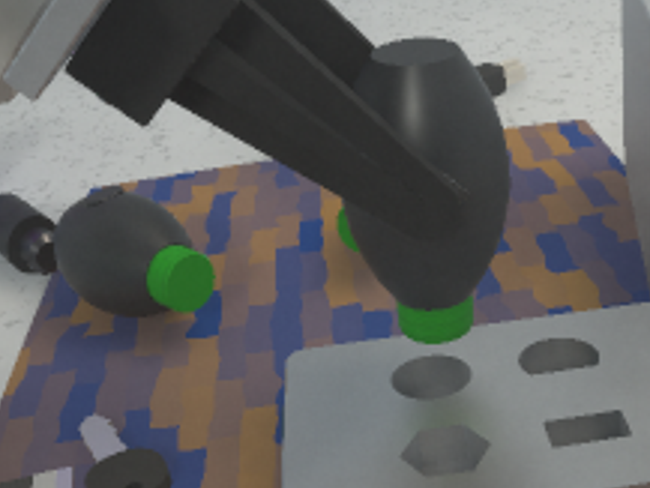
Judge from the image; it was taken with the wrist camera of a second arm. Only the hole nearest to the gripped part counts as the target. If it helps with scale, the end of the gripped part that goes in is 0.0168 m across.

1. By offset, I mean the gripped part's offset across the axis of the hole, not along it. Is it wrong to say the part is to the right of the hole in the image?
No
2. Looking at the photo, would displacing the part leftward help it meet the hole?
Yes
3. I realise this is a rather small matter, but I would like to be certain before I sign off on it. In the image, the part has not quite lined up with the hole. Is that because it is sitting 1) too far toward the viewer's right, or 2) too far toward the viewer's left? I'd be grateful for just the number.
1
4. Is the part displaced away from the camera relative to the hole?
Yes
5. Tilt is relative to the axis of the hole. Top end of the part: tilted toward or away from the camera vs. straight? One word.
toward
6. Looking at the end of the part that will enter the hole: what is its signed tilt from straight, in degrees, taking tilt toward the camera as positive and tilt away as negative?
-3.3°
